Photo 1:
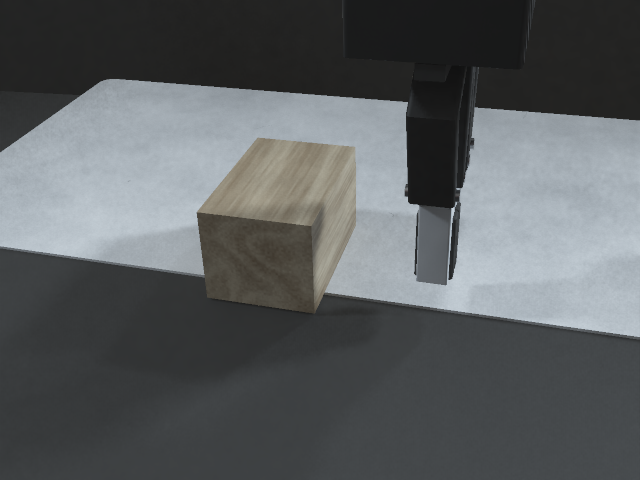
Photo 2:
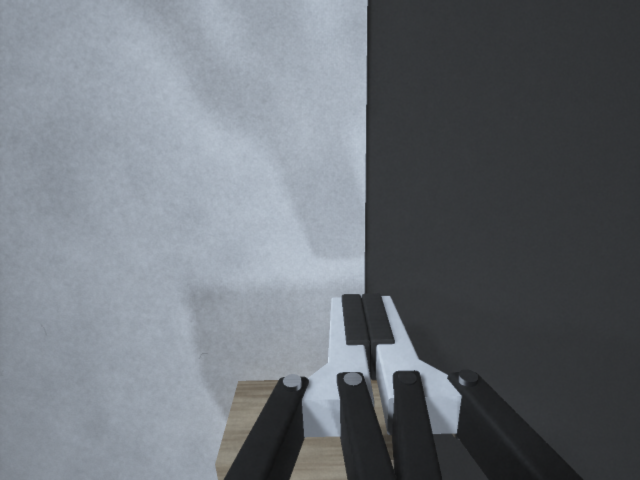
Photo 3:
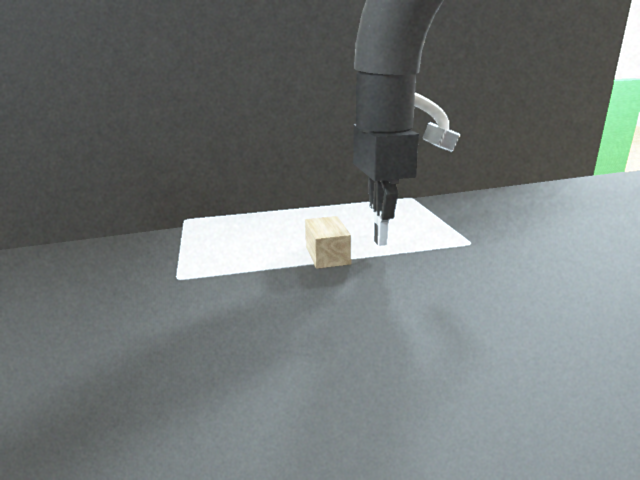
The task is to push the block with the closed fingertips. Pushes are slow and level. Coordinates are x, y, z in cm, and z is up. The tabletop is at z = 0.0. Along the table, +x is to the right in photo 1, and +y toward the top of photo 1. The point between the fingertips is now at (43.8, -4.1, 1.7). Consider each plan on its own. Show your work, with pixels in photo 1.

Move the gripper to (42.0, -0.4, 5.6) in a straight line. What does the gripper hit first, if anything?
Path of the gripper's tip: (435, 268) to (386, 141)
Height above the table: 1.7 cm to 5.6 cm
Nothing is in the way.
Answer: Nothing

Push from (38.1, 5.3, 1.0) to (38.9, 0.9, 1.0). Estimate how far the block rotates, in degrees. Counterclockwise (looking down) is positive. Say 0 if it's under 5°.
Center of mass: (284, 219)
Path: (299, 179) to (316, 222)
Looking along the push, its line passes 1.6 cm left of the center of mass.
Pushing on the left turns it clockwise.
Answer: -7

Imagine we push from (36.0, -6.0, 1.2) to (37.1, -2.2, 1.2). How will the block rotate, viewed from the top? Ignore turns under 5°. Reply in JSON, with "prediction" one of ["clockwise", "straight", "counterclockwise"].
Center of mass: (284, 219)
Path: (240, 310) to (273, 256)
The line of the push goes through the center of mass.
That leaves almost no lever to turn it.
Answer: {"prediction": "straight"}

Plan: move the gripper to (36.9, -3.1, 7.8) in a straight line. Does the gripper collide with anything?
Path of the gripper's tip: (435, 268) to (255, 122)
Height above the table: 1.7 cm to 7.8 cm
Nothing is in the way.
Answer: No.

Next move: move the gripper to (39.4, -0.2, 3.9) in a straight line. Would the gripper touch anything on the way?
Path of the gripper's tip: (435, 268) to (324, 178)
Height above the table: 1.7 cm to 3.9 cm
After 4.6 cm, a finger hits the block at (334, 182).
Answer: Yes.
